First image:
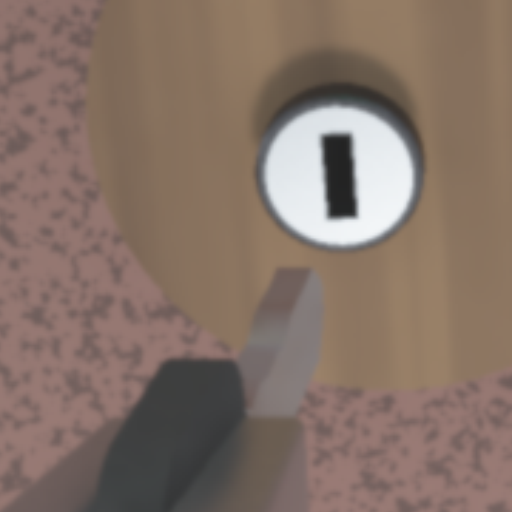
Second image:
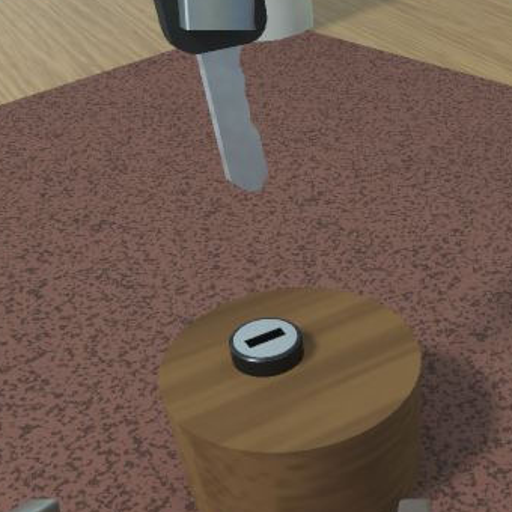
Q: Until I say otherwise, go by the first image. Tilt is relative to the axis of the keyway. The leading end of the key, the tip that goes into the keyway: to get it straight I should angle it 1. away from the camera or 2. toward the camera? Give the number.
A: 1
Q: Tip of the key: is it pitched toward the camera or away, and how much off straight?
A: Toward, 3°
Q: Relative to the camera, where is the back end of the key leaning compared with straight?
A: Away from the camera
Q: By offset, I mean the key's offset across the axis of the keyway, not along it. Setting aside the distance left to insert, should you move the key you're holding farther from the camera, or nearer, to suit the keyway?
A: Farther
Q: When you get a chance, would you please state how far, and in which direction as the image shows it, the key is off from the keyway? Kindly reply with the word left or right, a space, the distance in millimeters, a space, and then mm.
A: left 0.6 mm
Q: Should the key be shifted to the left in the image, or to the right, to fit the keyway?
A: It should be shifted to the right.
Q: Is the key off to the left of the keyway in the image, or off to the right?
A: It's off to the left.
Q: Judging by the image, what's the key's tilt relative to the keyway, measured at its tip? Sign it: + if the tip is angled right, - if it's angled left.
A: 6°
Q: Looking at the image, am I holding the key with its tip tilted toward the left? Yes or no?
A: No
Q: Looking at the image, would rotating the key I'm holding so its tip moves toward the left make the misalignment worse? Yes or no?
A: No
